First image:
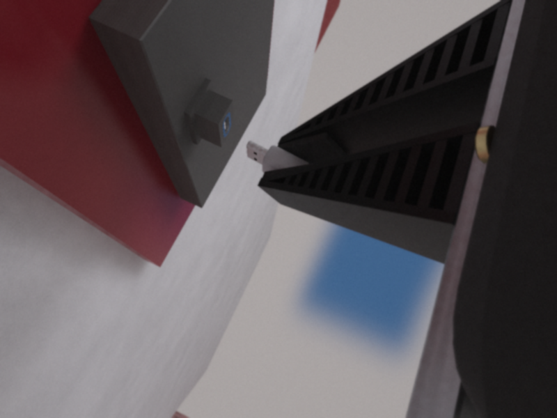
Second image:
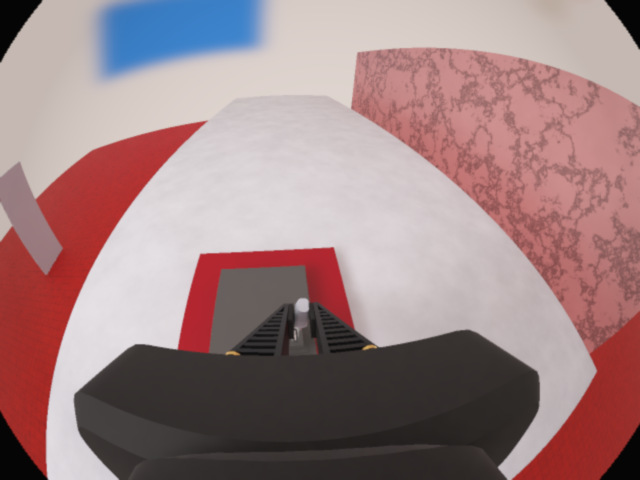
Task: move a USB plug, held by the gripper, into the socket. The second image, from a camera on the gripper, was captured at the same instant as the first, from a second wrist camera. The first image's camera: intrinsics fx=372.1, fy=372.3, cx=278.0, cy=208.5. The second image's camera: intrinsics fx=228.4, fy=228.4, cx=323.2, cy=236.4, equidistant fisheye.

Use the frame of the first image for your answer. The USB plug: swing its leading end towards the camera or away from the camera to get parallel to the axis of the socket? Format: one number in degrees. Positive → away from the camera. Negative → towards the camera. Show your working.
If it were straight, the USB plug would be seen about 79° from end-on
It's seen about 73° from end-on
Its tail end leans 79 - 73 = 6° towards the camera, so its leading end points away from the camera
Answer: -6
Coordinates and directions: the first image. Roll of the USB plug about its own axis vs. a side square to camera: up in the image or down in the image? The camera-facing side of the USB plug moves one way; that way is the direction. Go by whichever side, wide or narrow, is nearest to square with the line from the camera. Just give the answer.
Up
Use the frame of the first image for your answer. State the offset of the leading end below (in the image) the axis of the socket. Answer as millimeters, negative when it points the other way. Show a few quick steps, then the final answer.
Leading end at [248, 148], socket at [226, 125]
Gap along the axis ≈ 9.1 mm
Pushed straight in, it lands at [222, 136]
Its miss has a component of 12.4 px down in the image
Scale that way ≈ 3.18 px/mm
Offset = 12.4 / 3.18 = 3.9 mm
Answer: 3.9
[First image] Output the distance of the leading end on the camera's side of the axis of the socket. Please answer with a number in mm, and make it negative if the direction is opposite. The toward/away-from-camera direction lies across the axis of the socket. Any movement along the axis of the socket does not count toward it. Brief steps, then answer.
The first image: leading end at [248, 148], socket at [226, 125]
The second image: leading end at [299, 324], socket at [295, 334]
Let g be the gap along the axis, d the offset away from the first image's camera, and s the offset downward in the first image
s ≈ 3.9 mm
In the first image it looks 9.0 mm out along the axis: 0.96 g + 0.26 d = 9.0
In the second image it looks 6.0 mm out along the axis: 0.41 g + 0.83 d + 0.39 s = 6.0
Solving: g = 9.1 mm, d = 0.9 mm
Answer: -0.9
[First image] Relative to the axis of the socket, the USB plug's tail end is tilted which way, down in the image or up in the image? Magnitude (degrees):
3° down
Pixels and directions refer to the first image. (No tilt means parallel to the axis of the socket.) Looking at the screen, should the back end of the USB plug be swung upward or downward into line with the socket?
upward
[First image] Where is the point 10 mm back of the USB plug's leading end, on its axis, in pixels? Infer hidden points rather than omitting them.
[275, 163]
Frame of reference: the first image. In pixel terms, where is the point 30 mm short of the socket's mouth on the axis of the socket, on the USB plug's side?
[313, 164]
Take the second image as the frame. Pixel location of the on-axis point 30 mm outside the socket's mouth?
[293, 311]
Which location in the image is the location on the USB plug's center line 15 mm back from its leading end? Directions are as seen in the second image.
[301, 313]
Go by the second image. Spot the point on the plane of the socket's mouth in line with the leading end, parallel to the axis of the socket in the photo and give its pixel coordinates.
[299, 330]
